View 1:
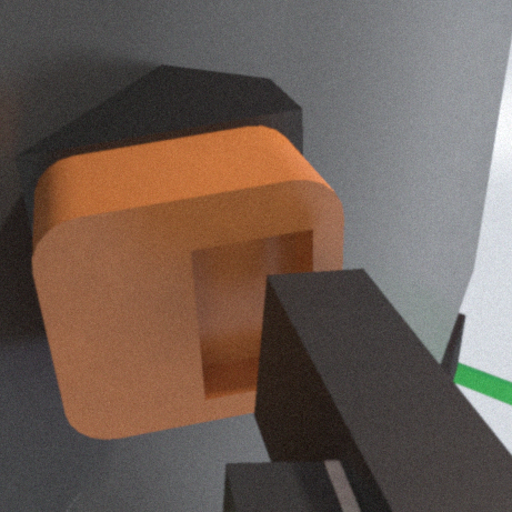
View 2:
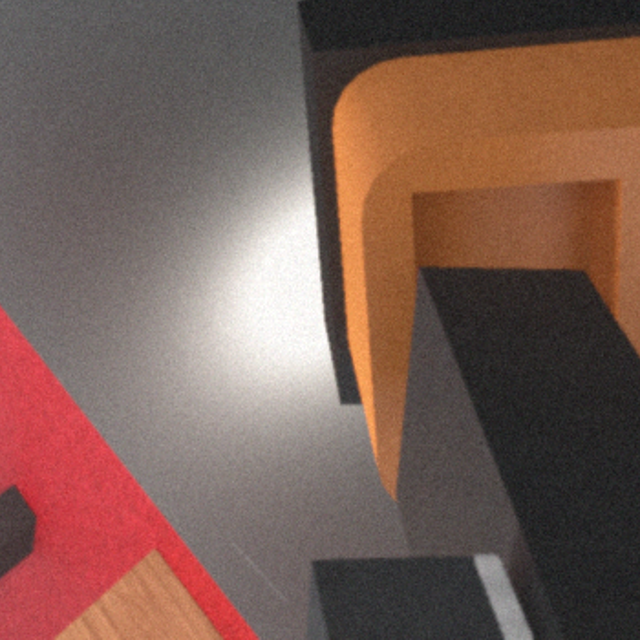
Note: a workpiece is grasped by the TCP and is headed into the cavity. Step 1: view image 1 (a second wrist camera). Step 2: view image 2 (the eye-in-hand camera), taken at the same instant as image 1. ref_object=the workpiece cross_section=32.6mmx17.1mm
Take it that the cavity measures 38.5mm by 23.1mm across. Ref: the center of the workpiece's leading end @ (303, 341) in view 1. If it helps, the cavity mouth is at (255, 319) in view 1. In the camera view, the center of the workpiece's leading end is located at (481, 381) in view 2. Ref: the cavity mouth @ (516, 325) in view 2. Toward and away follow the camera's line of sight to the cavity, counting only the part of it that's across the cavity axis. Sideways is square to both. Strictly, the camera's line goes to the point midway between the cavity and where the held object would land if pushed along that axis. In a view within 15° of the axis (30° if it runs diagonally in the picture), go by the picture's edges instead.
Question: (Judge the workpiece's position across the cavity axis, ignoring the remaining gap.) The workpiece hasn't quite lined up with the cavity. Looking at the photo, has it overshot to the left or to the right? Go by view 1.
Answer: It has overshot to the right.

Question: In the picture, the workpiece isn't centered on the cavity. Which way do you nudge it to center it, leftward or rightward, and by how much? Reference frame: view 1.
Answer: Leftward, 6.2 mm

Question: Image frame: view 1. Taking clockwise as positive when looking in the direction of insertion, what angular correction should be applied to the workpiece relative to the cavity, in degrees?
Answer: -7°

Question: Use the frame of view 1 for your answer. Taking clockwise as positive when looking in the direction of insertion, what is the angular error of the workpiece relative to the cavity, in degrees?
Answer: 7°

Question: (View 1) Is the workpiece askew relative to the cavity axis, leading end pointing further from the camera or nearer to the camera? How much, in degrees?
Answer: 2 deg further

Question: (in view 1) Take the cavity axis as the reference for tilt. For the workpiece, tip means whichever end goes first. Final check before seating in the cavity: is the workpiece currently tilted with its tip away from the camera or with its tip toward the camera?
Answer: It is tilted with its tip 2° away from the camera.
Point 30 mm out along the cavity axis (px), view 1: (328, 473)
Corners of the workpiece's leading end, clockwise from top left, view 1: (269, 275), (354, 269), (334, 400), (257, 407)
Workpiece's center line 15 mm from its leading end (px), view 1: (342, 414)
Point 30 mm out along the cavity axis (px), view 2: (632, 564)
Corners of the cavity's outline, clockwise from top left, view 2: (411, 193), (622, 178), (614, 449), (423, 456)
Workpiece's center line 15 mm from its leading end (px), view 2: (531, 502)
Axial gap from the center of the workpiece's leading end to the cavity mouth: 7.6 mm
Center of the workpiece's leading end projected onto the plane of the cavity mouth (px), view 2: (462, 333)
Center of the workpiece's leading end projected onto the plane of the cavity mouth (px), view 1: (287, 311)

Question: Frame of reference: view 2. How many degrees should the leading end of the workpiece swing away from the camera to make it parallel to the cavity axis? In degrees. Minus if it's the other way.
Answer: 2

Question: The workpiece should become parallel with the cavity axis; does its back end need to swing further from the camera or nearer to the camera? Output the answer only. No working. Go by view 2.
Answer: Nearer
